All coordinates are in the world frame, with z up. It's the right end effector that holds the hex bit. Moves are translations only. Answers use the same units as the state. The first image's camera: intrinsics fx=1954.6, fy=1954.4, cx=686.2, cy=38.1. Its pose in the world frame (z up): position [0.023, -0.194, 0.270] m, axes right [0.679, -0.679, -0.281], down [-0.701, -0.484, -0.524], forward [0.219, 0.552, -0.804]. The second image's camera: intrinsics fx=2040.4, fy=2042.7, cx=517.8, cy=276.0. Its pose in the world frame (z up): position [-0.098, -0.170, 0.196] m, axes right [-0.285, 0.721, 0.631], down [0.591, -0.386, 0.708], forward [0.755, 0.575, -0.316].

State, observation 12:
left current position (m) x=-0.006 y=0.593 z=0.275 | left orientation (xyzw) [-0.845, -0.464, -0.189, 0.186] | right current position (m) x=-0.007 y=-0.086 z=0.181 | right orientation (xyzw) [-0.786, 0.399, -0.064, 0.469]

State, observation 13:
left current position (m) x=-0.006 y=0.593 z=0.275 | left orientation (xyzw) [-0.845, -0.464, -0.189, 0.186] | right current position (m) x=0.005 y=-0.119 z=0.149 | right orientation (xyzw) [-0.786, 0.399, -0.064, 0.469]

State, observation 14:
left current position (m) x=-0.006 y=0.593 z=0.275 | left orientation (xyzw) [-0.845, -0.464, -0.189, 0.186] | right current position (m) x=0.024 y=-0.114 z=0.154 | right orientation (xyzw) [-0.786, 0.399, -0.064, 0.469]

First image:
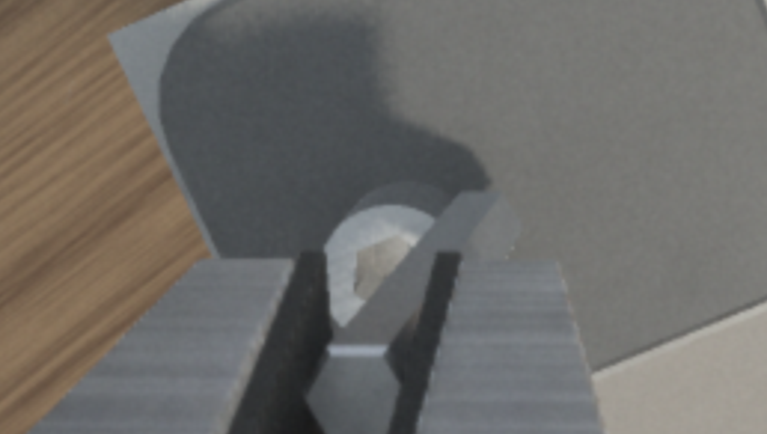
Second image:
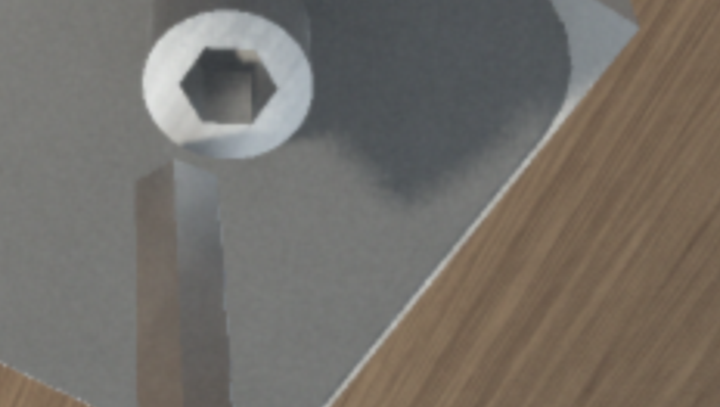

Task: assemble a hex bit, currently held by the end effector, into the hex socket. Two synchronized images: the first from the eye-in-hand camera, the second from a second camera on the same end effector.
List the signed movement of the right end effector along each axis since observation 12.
x=0.031 y=-0.028 z=-0.027
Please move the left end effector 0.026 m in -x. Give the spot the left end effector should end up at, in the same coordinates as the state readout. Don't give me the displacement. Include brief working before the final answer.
Now at x=-0.006 y=0.593 z=0.275
Move by x=-0.026 y=0.000 z=0.000
x: -0.006 - 0.026 = -0.032
y: 0.593 + 0.000 = 0.593
z: 0.275 + 0.000 = 0.275
=> x=-0.032 y=0.593 z=0.275
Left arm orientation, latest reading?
[-0.845, -0.464, -0.189, 0.186]
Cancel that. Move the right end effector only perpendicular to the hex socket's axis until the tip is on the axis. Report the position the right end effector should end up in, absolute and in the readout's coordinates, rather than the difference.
x=0.014 y=-0.110 z=0.153
